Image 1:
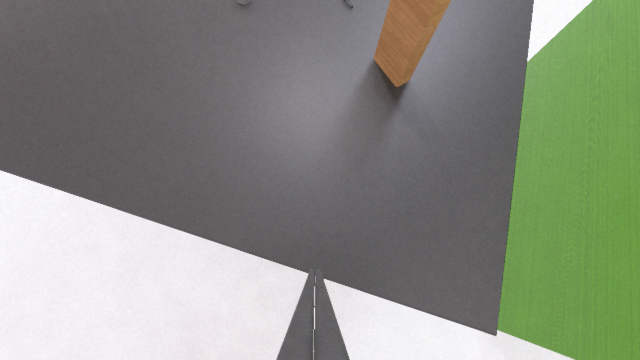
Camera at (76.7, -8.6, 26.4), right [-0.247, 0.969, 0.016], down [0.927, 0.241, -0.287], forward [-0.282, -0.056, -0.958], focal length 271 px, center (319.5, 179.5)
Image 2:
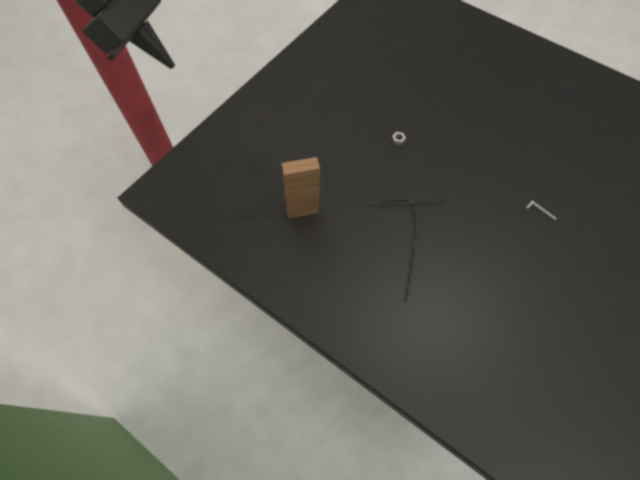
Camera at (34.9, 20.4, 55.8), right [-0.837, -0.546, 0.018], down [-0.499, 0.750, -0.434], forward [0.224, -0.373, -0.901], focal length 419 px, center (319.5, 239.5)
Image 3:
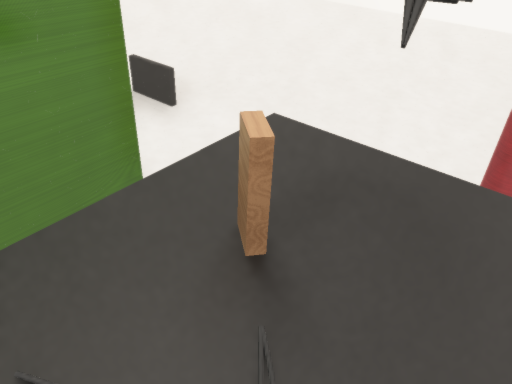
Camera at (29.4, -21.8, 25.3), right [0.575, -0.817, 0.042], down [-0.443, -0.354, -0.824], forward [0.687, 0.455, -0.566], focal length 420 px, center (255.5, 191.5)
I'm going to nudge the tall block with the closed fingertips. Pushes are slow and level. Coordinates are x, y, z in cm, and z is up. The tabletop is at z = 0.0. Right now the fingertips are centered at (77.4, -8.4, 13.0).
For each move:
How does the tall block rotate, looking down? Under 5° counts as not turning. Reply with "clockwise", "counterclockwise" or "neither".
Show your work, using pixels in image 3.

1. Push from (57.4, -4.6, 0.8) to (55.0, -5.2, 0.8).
Center of mass: (253, 185)
Path: (266, 208) to (256, 223)
The line of the push goes through the center of mass.
The fingertip meets that side 57° from head-on, so it slides along it, and the force ends up right of the center of mass.
That turns it counterclockwise.
Answer: counterclockwise
